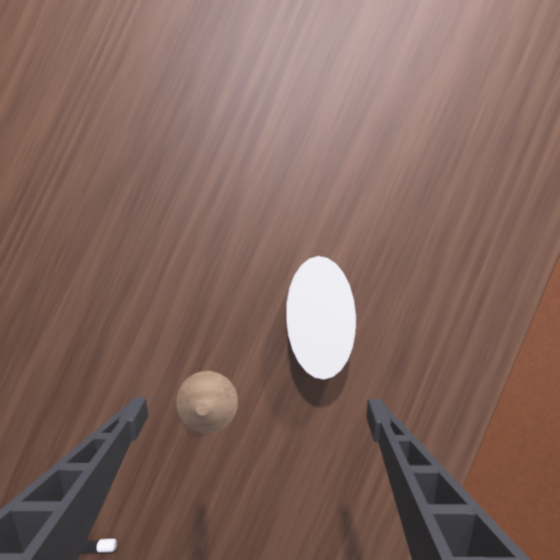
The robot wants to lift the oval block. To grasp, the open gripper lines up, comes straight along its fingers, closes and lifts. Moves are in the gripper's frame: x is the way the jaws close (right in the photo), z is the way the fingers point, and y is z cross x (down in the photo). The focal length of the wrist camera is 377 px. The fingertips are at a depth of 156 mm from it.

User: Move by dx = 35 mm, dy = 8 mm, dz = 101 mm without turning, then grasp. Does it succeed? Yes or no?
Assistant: Yes

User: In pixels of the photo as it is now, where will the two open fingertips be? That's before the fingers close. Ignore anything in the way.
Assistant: (250, 322) and (385, 323)

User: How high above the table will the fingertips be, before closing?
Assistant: 33 mm
